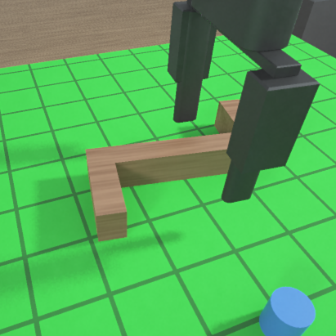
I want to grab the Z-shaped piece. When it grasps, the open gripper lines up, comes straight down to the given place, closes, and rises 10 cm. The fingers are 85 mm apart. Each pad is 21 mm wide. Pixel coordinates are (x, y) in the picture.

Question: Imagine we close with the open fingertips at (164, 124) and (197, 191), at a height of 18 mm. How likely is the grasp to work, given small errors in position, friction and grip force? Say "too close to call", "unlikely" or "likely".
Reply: likely
